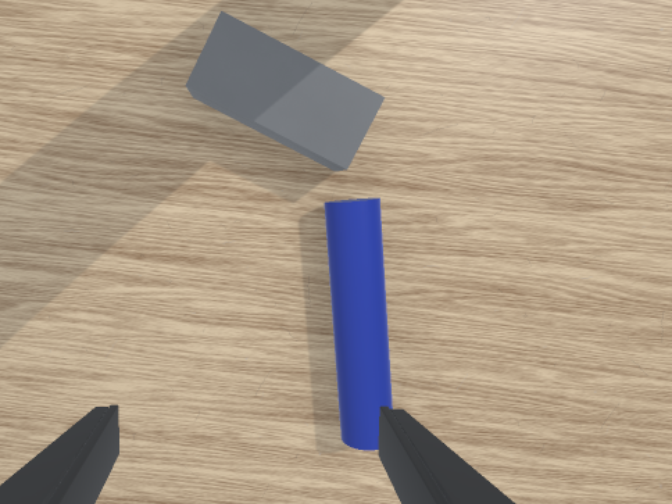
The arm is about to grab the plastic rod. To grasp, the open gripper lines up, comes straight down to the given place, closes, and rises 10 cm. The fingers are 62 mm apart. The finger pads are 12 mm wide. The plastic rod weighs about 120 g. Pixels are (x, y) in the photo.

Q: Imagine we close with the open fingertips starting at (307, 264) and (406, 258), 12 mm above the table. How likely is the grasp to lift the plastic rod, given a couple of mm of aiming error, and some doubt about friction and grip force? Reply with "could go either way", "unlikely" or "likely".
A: likely
